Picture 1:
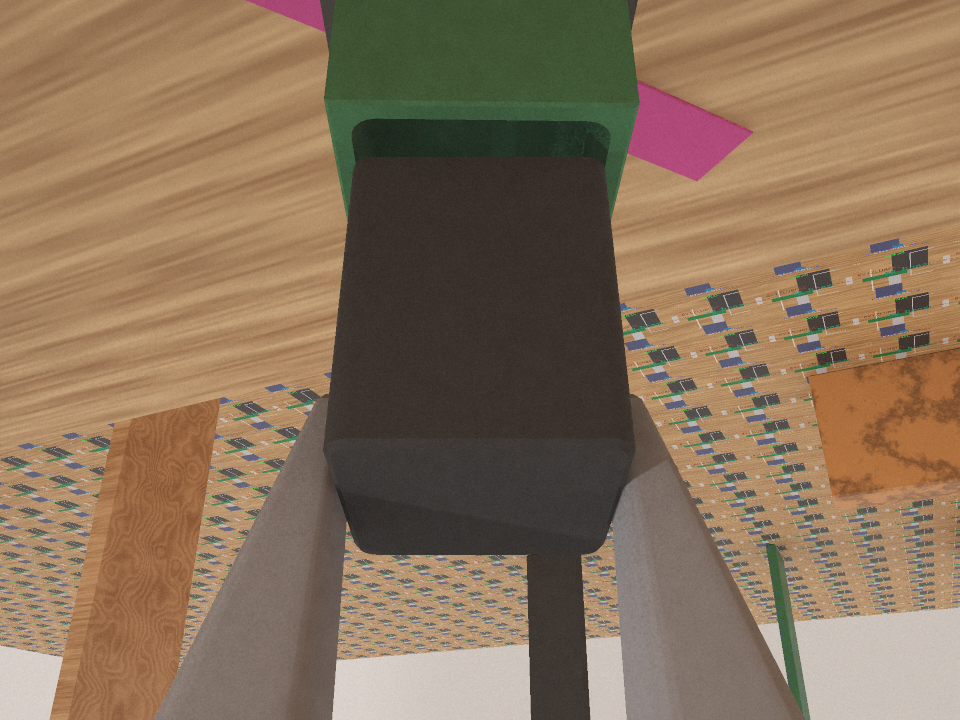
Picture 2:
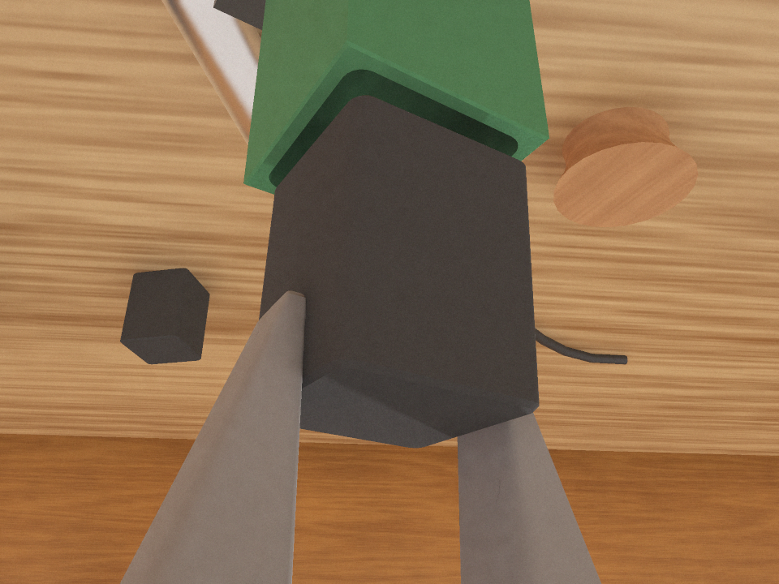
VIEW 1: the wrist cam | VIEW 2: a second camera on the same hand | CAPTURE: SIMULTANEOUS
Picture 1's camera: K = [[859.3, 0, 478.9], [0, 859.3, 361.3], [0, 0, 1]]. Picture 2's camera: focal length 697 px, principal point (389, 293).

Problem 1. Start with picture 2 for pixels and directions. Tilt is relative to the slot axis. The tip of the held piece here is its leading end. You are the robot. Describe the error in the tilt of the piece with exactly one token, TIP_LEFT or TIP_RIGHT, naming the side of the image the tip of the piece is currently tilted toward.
TIP_RIGHT

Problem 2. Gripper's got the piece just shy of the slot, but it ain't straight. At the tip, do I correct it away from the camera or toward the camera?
Away

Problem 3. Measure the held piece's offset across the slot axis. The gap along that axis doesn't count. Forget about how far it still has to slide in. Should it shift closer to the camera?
No

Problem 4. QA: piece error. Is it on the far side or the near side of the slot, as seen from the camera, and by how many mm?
Near side, 1 mm

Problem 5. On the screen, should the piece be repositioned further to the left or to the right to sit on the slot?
It should be repositioned further to the left.

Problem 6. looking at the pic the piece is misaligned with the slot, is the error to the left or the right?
to the right

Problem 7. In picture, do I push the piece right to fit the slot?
No
